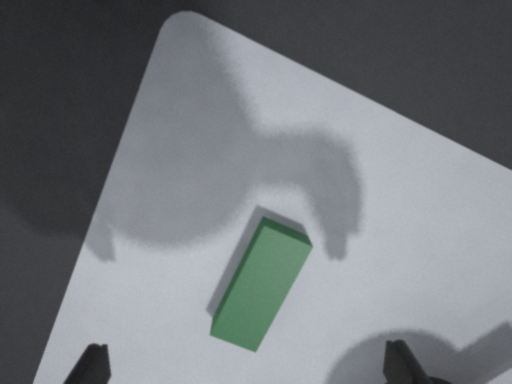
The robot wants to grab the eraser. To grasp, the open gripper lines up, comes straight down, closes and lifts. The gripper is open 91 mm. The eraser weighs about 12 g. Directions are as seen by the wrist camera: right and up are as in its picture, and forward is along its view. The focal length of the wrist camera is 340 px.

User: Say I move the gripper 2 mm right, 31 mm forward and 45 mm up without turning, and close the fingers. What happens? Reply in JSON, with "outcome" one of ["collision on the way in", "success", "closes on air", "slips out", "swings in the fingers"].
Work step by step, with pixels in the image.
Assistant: Open fingertips: (147, 216) and (361, 215)
Their height above the table: 4 mm
Way in: clear.
The fingers overlap it by 8 mm from their tips.
They meet a corner or a slope.
That's too steep for friction to hold.
Answer: {"outcome": "slips out"}
